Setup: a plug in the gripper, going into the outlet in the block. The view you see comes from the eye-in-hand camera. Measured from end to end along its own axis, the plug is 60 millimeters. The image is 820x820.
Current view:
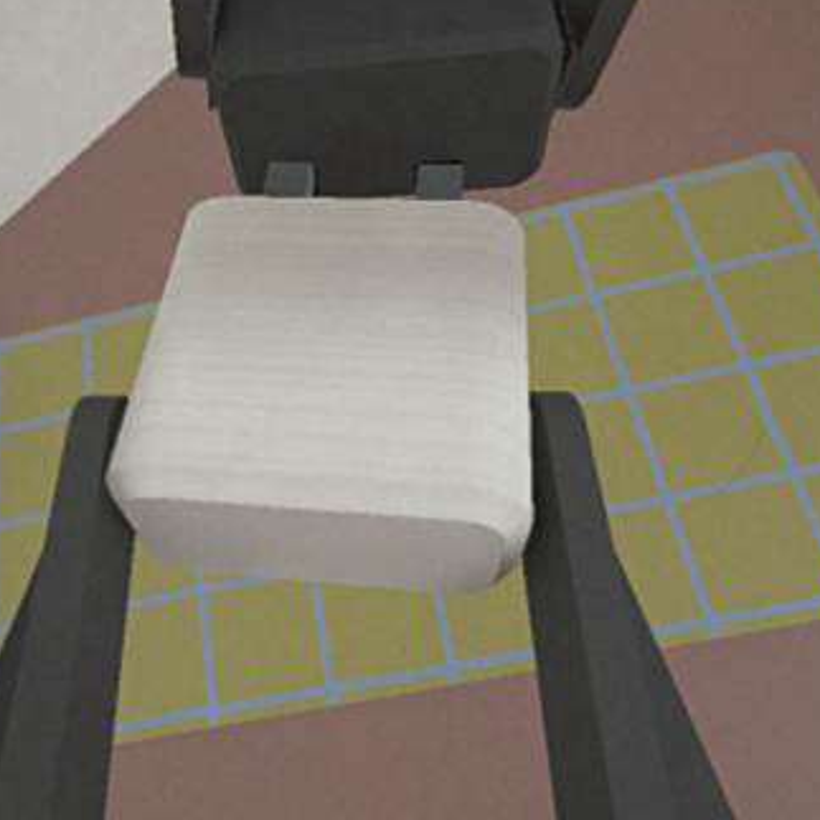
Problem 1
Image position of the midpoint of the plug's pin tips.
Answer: (365, 172)
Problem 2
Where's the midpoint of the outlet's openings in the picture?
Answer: (366, 179)
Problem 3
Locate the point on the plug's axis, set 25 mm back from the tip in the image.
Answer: (347, 298)
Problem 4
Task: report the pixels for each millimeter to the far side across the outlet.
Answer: 4.8
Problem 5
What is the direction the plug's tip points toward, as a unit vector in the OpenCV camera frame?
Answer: [0.13, -0.83, 0.55]
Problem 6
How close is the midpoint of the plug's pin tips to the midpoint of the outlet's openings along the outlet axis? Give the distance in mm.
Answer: 2 mm
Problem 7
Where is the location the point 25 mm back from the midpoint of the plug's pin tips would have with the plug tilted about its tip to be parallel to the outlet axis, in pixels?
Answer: (372, 309)
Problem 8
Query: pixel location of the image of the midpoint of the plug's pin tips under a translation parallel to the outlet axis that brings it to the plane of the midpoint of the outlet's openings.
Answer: (365, 163)
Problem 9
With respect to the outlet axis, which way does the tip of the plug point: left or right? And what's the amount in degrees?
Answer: 7° right
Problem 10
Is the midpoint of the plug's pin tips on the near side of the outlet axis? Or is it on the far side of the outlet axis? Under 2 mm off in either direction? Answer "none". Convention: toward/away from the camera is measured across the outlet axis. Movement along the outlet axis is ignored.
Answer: near side
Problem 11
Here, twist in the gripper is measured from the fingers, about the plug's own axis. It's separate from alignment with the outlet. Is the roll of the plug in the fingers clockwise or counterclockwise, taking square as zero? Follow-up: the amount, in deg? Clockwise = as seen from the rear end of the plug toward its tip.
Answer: 5° counterclockwise
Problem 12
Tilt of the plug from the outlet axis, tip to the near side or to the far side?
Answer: far side
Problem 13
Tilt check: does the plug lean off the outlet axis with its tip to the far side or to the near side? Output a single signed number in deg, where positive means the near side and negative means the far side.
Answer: -5
